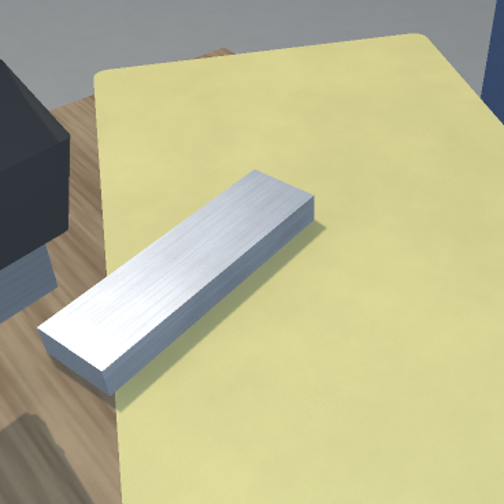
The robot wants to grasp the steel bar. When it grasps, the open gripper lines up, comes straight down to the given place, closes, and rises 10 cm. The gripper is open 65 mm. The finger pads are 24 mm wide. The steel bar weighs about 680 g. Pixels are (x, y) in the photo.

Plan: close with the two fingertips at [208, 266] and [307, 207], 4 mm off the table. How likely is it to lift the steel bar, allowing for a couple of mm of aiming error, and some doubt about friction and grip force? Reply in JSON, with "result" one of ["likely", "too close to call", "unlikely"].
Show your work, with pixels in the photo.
Way in: a finger hits the steel bar at [187, 237].
Answer: {"result": "unlikely"}
